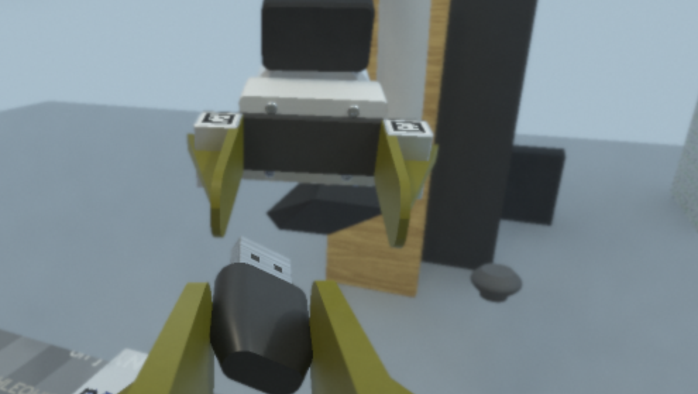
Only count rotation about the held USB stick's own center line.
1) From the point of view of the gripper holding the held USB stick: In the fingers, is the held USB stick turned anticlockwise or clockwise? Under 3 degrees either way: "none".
clockwise

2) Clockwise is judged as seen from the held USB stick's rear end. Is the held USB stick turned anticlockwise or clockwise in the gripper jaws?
clockwise
